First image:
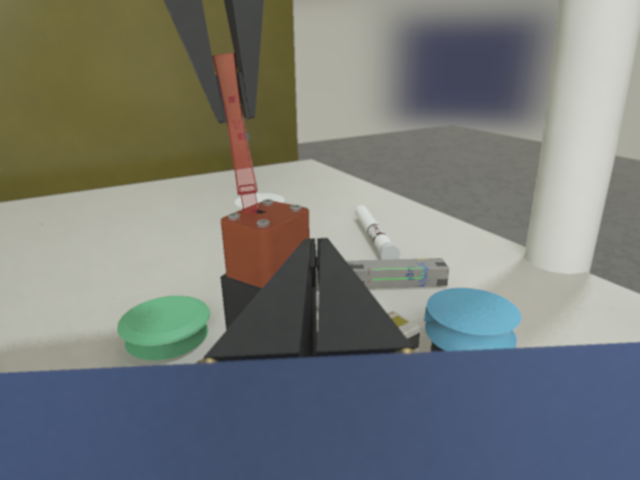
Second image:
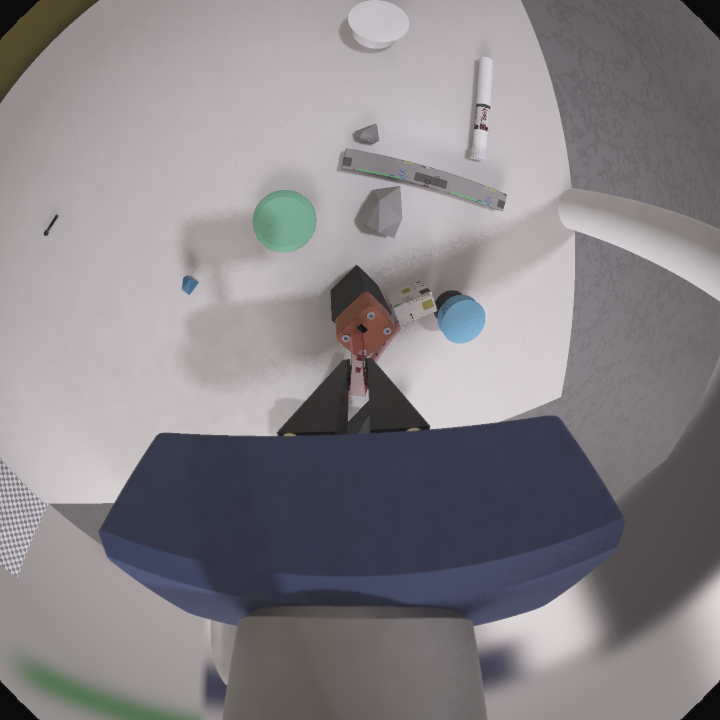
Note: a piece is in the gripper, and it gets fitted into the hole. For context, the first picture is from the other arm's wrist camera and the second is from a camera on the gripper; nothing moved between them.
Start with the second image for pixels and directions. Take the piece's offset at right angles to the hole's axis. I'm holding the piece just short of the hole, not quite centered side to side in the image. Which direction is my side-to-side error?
Leftward.
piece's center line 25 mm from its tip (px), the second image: [357, 351]
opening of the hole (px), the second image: [362, 328]
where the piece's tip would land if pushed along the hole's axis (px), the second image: [357, 332]
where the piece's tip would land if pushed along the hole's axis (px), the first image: [251, 214]
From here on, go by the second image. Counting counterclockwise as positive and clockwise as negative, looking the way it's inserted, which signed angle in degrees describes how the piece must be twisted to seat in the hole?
-35°
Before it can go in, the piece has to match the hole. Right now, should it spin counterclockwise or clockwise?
clockwise
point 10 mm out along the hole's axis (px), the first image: [257, 189]
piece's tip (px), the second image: [357, 333]
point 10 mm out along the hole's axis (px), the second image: [364, 336]
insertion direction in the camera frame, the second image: [-0.10, -0.53, 0.84]
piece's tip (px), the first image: [251, 213]
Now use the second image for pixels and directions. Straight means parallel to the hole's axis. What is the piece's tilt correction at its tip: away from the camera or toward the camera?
The tip needs 4° toward the camera.
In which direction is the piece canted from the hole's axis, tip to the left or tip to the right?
right
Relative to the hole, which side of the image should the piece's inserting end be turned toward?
Left
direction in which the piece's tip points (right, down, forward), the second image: [-0.01, -0.49, 0.87]
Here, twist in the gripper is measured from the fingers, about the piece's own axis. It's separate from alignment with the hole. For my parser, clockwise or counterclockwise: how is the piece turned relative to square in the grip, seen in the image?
clockwise
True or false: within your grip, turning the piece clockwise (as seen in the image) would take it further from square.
True
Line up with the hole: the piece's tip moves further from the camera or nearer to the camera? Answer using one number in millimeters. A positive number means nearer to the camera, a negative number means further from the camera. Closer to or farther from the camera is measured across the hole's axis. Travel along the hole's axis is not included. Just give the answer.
2
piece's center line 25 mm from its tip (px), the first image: [241, 154]
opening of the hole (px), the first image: [258, 211]
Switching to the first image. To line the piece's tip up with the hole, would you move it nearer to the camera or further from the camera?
further
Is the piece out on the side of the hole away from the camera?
No
